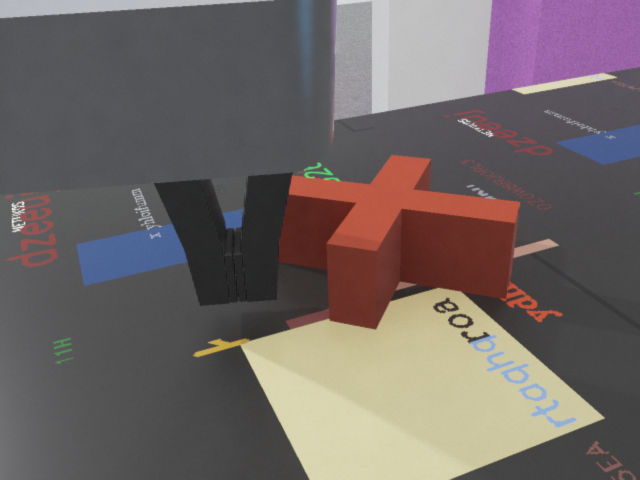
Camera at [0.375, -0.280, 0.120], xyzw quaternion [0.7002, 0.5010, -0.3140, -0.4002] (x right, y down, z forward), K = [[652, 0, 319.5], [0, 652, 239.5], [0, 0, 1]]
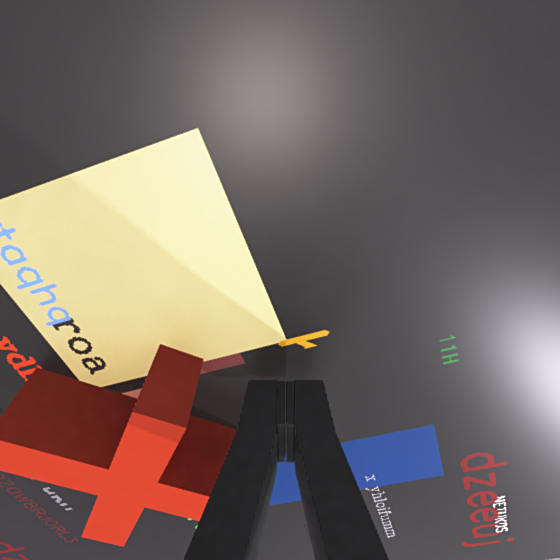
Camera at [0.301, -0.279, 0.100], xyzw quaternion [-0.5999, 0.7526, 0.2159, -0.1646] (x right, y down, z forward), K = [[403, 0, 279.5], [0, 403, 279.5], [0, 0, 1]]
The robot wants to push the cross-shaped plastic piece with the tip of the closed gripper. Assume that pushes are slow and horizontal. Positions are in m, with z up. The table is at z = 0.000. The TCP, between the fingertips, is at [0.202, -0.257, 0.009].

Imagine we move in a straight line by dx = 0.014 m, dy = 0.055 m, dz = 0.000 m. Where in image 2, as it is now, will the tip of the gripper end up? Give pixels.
[110, 396]

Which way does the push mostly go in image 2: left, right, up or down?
left

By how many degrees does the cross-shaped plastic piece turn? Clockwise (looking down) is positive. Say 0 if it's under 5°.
-47

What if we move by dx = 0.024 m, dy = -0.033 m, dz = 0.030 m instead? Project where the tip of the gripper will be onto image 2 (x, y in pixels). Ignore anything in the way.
[409, 407]

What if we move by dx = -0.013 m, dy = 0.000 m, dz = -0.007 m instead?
[293, 409]
